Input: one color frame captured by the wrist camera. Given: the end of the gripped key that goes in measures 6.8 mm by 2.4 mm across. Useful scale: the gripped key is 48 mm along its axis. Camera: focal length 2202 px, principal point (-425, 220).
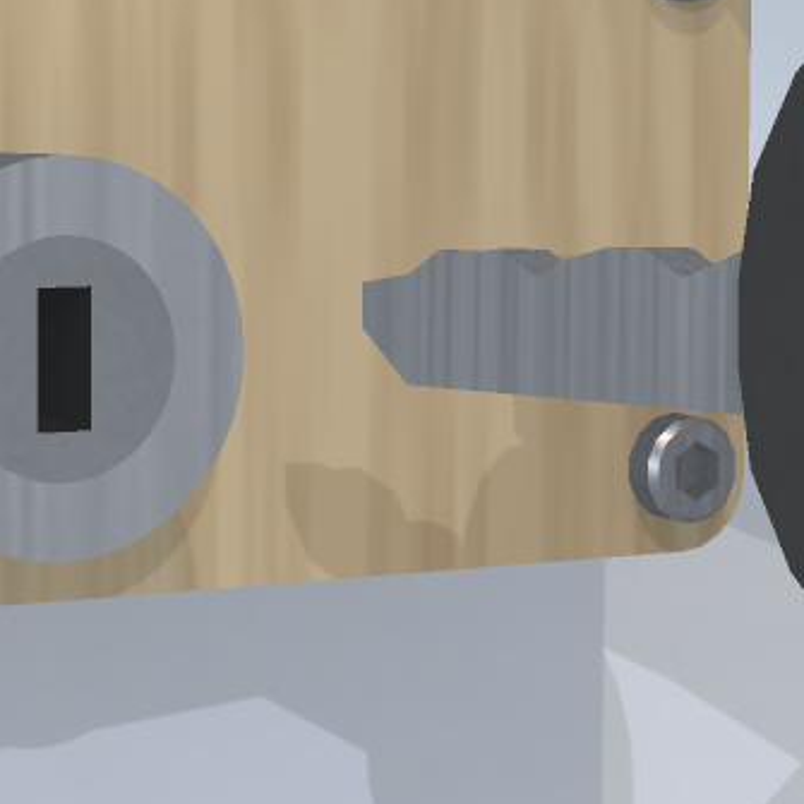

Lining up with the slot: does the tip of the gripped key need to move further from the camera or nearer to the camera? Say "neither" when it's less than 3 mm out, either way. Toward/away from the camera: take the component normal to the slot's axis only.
Nearer
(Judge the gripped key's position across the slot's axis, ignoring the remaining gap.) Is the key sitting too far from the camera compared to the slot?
Yes
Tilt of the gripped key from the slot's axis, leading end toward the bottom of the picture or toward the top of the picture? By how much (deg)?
4° down
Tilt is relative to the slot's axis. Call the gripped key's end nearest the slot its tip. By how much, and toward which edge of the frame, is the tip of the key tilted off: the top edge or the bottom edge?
4° toward the bottom edge
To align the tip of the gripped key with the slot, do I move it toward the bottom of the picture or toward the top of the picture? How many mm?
5.2 mm down
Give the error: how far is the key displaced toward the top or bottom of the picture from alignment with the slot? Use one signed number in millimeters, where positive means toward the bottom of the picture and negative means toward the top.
-5.2 mm
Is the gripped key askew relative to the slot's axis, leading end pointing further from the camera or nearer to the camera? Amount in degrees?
2° nearer
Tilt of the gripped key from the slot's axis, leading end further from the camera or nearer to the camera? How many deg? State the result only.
2° nearer
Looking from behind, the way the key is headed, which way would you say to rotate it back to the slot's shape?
Counterclockwise.
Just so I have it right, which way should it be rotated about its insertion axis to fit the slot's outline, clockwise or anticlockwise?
Anticlockwise
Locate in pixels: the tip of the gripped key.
(384, 305)
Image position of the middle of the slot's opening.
(64, 359)
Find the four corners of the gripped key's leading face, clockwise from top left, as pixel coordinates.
(362, 282), (407, 282), (406, 328), (362, 327)
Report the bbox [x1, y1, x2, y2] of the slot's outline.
[36, 285, 91, 433]
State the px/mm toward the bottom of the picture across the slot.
19.6
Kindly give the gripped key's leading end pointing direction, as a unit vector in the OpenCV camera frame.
[-0.32, 0.01, 0.95]
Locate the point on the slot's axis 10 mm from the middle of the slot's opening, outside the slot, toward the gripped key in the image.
(168, 382)
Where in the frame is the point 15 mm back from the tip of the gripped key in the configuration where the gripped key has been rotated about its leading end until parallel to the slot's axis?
(632, 337)
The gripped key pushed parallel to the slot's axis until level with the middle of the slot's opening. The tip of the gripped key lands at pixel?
(181, 278)
